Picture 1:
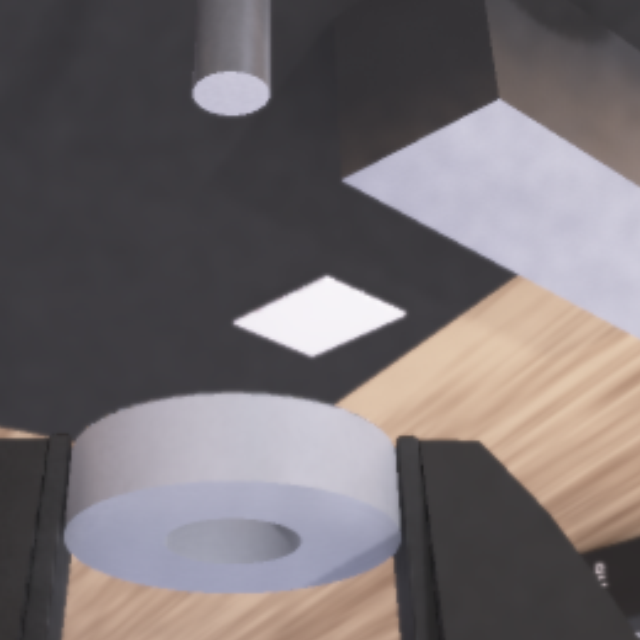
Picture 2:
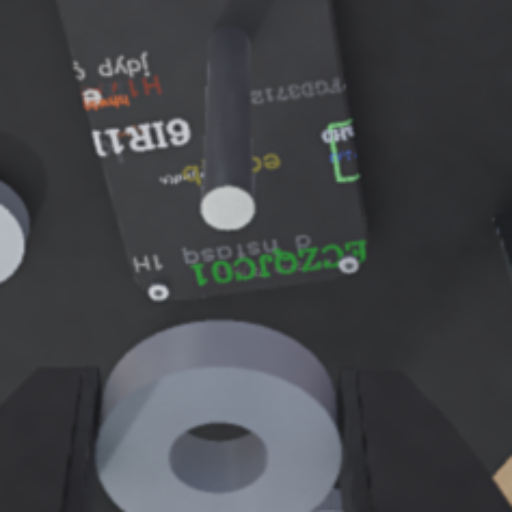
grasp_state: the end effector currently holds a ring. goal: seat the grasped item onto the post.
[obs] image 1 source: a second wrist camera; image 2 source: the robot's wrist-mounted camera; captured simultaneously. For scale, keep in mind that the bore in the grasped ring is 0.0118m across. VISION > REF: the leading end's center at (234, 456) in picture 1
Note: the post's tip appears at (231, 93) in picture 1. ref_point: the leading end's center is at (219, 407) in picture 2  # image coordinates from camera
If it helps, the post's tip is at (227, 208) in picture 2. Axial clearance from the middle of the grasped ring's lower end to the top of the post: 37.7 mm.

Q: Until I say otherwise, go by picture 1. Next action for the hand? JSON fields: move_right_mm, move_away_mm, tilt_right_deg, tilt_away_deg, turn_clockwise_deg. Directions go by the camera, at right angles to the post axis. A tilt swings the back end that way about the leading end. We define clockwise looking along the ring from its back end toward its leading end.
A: {"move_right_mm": -0.9, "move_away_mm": -0.8, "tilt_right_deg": 0, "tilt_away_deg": 0, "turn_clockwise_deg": 0}

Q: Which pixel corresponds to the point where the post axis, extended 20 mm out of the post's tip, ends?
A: (227, 266)

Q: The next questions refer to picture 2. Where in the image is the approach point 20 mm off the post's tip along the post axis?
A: (227, 303)

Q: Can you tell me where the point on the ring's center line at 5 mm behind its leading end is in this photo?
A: (218, 443)

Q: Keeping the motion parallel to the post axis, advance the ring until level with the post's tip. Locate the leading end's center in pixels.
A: (222, 204)

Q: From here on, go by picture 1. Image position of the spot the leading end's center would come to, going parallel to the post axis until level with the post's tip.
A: (239, 98)
